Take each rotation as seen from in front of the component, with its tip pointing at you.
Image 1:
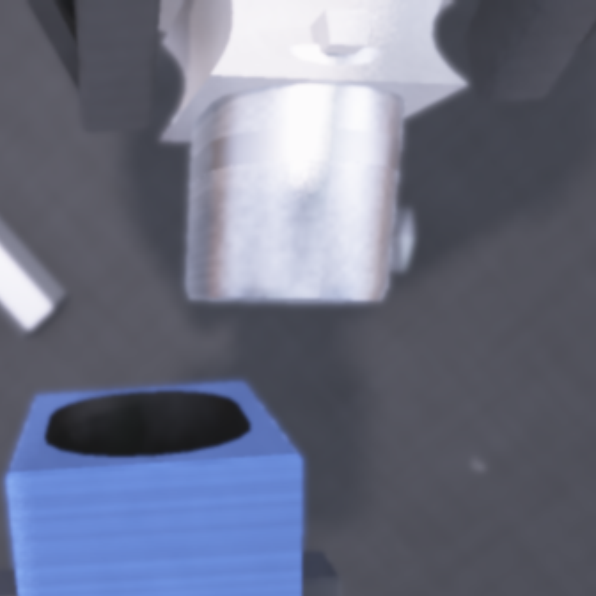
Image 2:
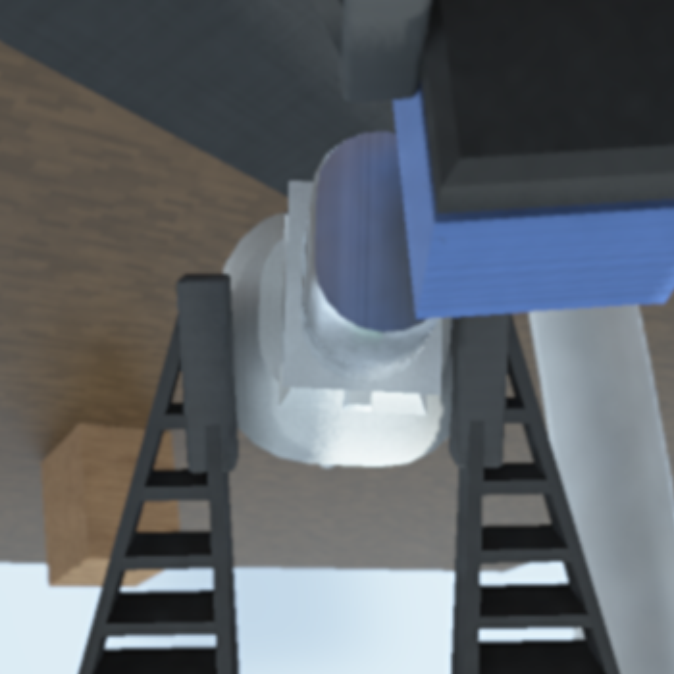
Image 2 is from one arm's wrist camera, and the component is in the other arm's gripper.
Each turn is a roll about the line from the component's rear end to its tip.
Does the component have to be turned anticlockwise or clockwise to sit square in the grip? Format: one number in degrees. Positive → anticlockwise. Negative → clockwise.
2.5
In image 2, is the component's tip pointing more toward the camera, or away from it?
toward
